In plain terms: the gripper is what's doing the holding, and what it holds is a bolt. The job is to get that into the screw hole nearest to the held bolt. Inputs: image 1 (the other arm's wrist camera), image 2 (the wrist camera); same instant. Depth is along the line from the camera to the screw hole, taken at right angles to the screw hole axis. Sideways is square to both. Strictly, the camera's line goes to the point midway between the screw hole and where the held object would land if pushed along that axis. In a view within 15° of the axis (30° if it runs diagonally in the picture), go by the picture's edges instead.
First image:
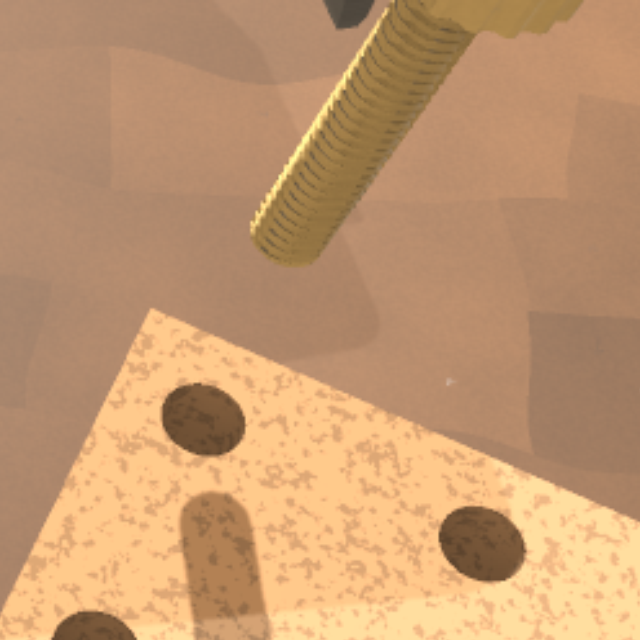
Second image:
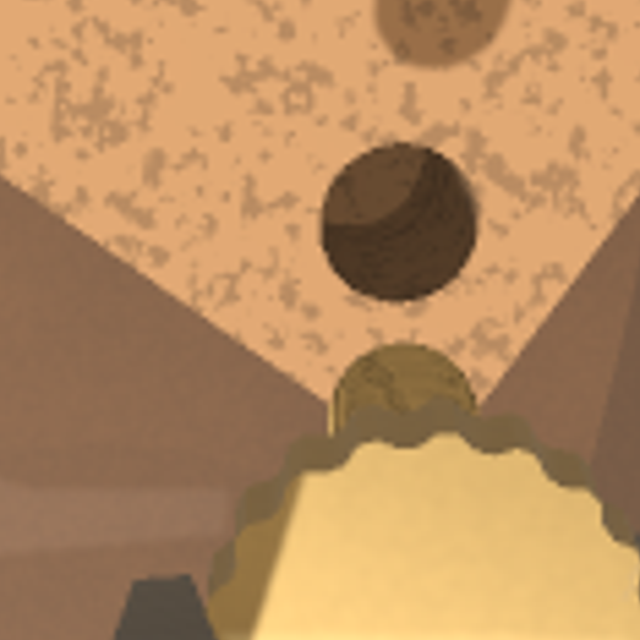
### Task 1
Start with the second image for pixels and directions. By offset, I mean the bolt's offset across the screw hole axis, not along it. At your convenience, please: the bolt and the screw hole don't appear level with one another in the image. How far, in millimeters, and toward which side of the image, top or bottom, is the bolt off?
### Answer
Toward the bottom, 6.0 mm
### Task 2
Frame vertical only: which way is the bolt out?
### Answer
Toward the bottom
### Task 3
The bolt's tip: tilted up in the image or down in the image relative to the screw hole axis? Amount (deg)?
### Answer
Up, 1°
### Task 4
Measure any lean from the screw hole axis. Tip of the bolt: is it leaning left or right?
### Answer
Right.
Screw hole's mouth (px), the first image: (203, 419)
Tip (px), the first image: (285, 238)
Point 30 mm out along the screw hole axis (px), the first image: (293, 261)
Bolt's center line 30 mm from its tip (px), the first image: (422, 34)
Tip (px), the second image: (402, 412)
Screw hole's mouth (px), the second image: (399, 223)
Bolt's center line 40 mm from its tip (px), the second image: (424, 611)
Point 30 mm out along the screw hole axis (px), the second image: (463, 317)
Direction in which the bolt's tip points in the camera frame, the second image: [0.09, -0.30, 0.95]
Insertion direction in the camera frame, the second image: [0.01, -0.29, 0.96]
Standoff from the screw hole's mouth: 0.0253 m
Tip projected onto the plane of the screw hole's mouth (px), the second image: (354, 323)
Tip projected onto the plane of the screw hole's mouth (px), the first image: (211, 372)
